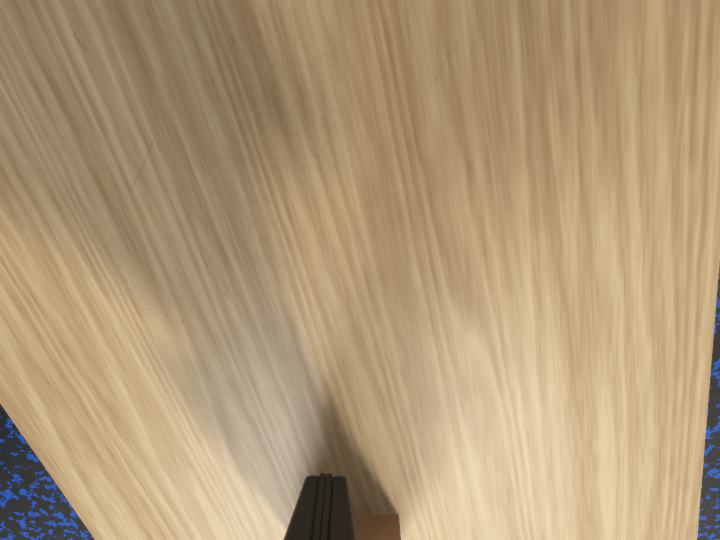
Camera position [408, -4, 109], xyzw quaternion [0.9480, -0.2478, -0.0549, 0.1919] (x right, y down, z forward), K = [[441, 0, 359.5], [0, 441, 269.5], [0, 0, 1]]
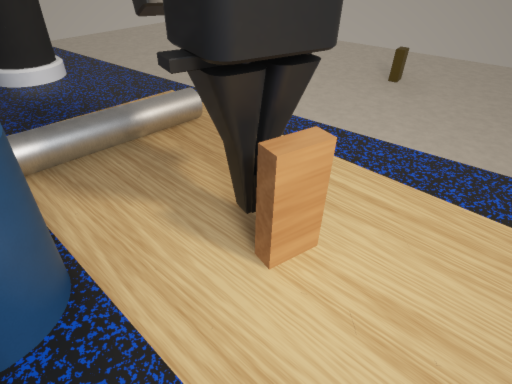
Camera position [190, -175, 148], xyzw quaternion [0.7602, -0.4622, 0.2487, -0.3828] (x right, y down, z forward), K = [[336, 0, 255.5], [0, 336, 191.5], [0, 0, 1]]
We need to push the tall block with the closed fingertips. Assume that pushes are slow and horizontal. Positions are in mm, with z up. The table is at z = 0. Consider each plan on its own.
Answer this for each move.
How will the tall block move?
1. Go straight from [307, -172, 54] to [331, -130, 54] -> It starts to tip over.
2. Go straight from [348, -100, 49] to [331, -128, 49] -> It starts to tip over.
